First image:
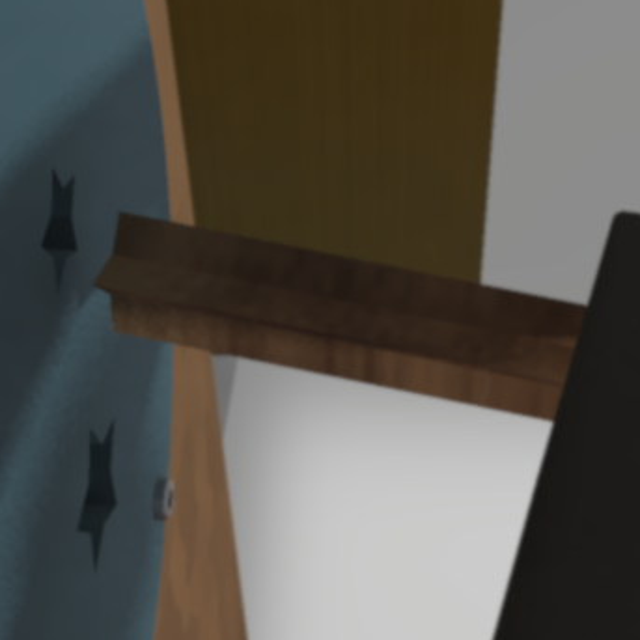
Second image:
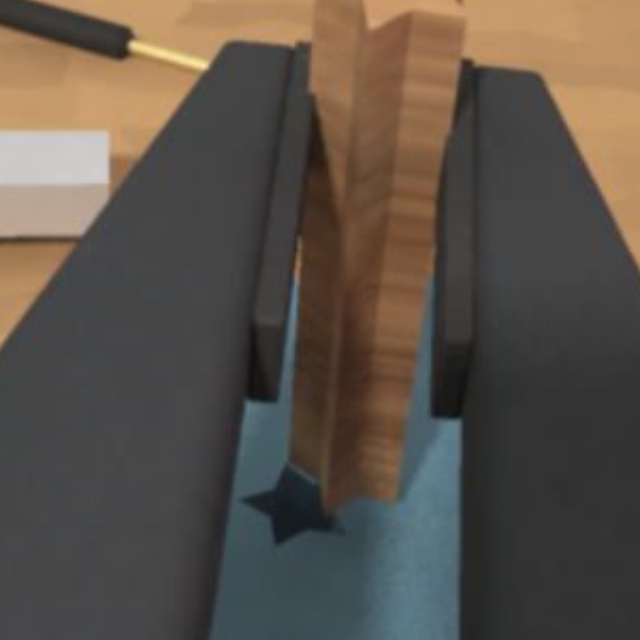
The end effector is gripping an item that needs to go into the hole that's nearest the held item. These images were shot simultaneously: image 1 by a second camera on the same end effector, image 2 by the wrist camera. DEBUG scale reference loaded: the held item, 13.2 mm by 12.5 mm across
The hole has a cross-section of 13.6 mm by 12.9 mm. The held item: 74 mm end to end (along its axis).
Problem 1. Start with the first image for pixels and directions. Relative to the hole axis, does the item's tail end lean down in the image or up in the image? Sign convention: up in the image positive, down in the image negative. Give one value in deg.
-8
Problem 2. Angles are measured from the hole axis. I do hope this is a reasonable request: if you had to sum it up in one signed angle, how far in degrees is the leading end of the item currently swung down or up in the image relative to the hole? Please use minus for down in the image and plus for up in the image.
+8°
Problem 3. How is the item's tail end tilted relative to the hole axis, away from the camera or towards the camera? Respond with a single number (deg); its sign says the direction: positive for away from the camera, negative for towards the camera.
-14
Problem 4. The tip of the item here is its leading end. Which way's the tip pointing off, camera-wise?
Away from the camera.
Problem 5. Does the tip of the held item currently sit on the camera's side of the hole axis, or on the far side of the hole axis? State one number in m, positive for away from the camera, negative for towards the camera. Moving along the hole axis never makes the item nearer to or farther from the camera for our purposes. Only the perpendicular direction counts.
0.003
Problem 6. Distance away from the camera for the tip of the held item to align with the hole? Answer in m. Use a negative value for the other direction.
-0.003
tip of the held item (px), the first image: (126, 266)
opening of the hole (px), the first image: (61, 226)
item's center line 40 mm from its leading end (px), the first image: (496, 342)
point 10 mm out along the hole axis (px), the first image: (164, 232)
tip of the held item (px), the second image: (348, 467)
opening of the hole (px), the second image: (299, 505)
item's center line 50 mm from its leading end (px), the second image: (379, 174)
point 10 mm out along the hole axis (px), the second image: (306, 438)
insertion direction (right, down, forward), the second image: [-0.12, 0.88, 0.46]
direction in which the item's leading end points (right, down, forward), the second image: [-0.10, 0.72, 0.69]
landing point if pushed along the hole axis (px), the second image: (343, 504)
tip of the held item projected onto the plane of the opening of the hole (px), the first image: (68, 264)
